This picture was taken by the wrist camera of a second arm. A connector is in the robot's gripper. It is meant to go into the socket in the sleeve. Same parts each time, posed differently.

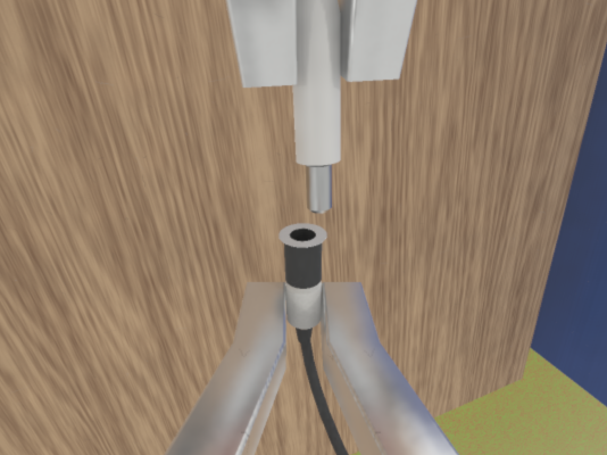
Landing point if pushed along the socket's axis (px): (319, 237)

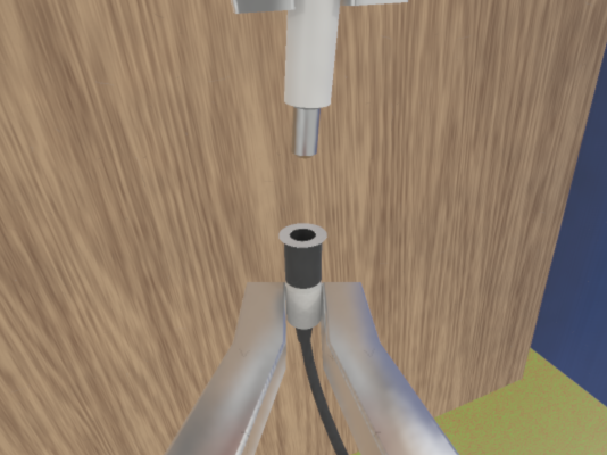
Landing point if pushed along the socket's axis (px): (304, 229)

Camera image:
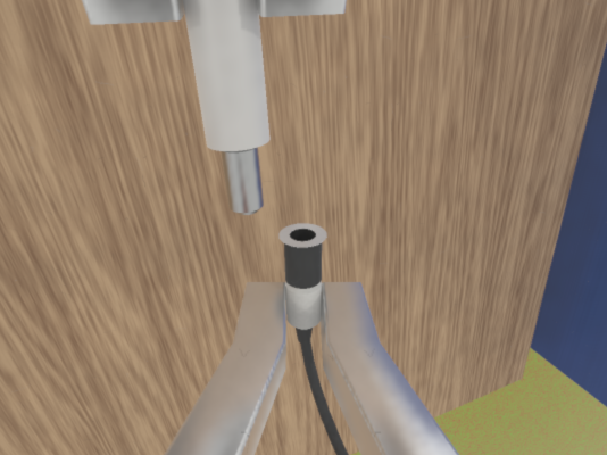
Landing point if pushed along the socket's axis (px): (255, 301)

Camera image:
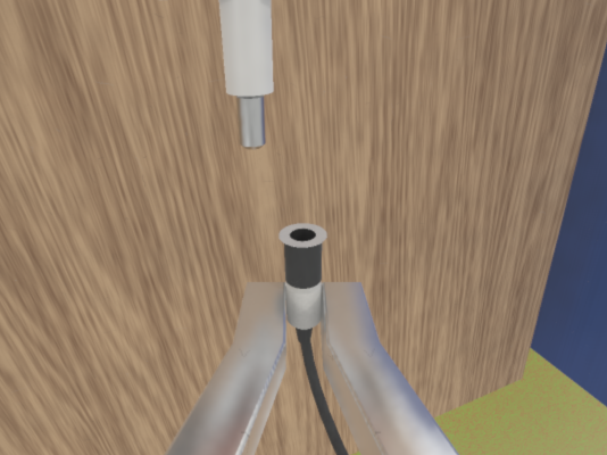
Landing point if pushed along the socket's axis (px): (259, 231)

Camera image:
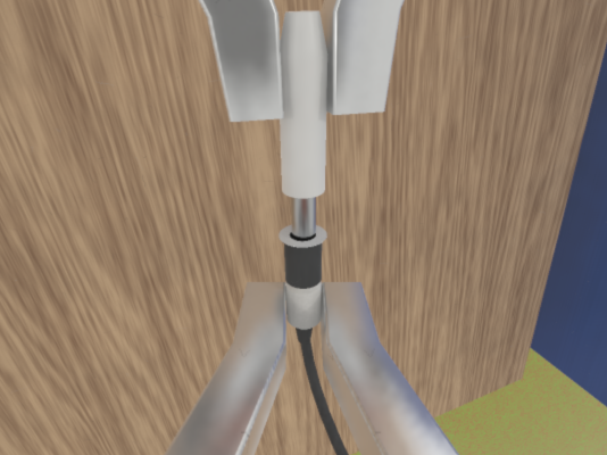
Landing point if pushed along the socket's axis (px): (303, 234)

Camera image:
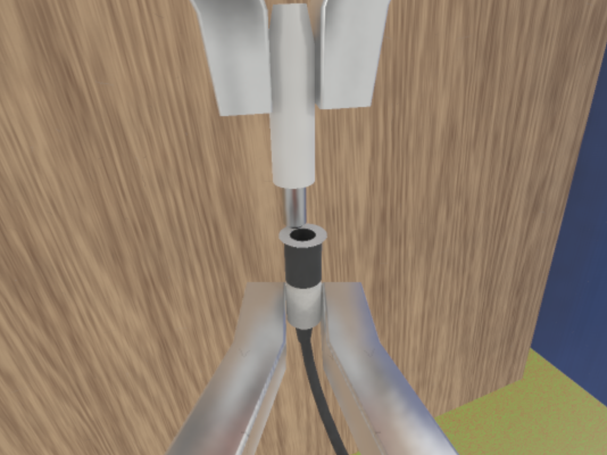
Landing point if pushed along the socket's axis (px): (294, 229)

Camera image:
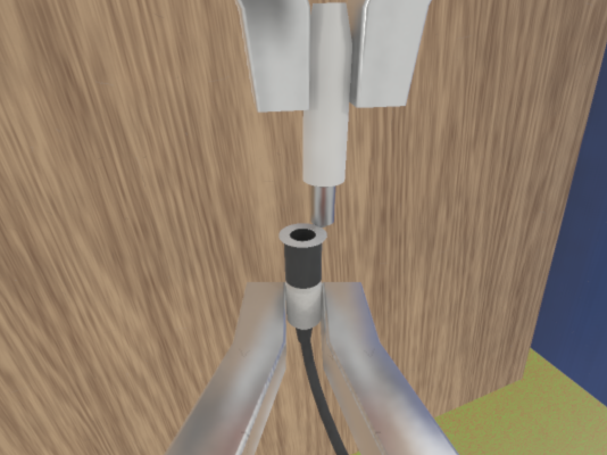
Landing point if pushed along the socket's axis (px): (322, 228)

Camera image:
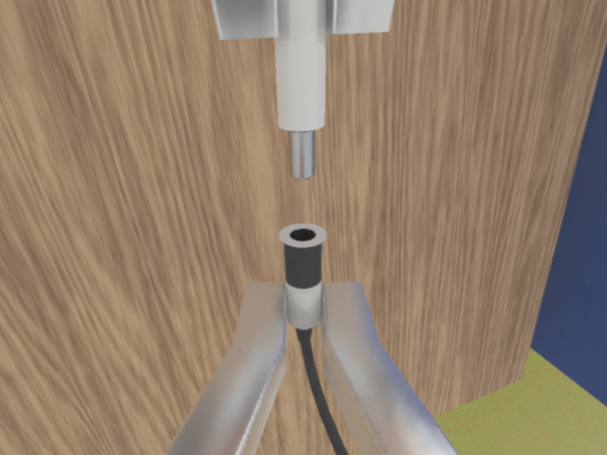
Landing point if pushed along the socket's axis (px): (302, 234)
